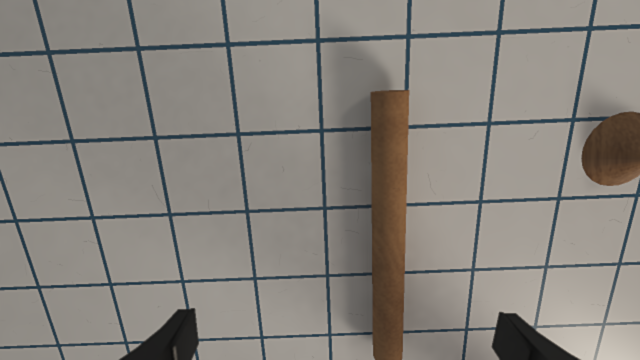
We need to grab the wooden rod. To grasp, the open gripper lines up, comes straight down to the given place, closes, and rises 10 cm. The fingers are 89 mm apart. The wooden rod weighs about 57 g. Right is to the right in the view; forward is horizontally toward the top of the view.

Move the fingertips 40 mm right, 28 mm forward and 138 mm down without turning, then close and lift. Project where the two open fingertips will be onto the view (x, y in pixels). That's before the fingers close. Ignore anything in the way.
(323, 143) and (456, 146)

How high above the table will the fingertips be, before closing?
10 mm

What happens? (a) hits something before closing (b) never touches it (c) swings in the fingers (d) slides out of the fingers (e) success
e
